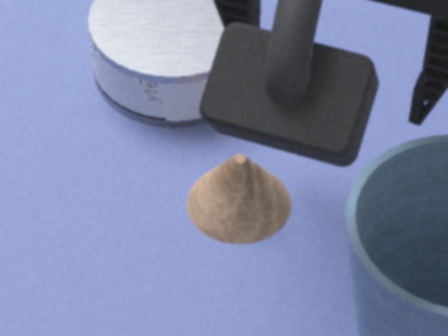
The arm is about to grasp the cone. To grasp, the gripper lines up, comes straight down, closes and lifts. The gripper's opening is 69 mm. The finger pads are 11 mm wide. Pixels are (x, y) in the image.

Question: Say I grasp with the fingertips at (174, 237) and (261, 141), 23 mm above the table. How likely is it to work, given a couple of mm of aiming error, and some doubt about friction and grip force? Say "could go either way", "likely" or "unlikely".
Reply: could go either way
